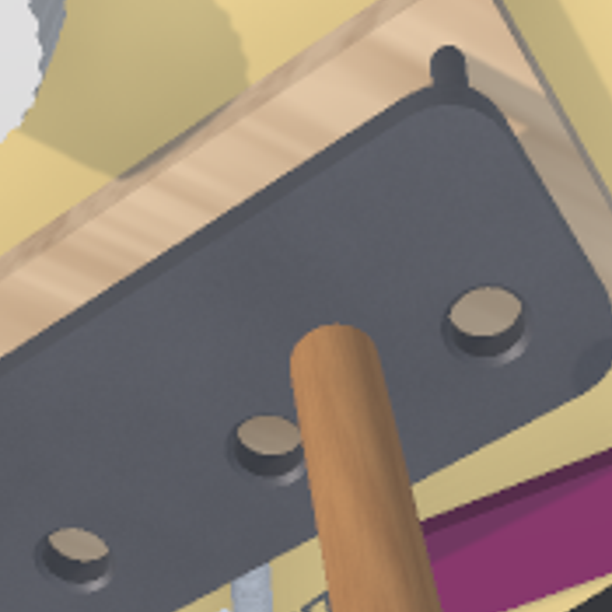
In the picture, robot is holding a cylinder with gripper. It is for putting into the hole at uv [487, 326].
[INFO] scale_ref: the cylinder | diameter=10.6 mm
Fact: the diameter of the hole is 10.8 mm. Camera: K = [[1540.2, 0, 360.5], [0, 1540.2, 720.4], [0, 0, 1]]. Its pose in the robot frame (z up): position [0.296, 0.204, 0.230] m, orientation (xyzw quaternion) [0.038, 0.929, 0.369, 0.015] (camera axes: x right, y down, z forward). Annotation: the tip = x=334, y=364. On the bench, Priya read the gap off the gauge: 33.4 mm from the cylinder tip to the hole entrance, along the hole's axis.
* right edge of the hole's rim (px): x=526, y=324
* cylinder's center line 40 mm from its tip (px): x=380, y=583
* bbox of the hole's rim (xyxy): [449, 291, 526, 361]
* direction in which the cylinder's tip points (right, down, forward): [-0.13, -0.71, 0.69]
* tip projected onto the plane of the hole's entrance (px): x=337, y=234
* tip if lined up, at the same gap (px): x=503, y=461

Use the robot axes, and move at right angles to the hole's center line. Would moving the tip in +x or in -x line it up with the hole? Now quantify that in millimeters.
-x, 19.6 mm

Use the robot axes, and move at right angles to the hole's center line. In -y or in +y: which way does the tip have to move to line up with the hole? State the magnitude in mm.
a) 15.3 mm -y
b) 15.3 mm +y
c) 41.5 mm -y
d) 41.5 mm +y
b

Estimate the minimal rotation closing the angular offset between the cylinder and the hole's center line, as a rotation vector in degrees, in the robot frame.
[3, 7, 0]

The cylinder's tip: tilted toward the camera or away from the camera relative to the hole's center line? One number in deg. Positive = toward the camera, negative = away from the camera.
3

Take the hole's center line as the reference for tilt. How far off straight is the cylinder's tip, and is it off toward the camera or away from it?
3°, toward the camera

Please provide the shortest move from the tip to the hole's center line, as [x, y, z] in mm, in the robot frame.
[-19.6, 15.3, 0.0]

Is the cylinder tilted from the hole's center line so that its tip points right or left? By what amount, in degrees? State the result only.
left, 7°

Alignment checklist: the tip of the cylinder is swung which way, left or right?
left

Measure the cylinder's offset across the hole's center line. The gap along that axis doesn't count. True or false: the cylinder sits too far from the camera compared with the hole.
False

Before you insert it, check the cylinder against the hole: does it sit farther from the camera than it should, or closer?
Closer
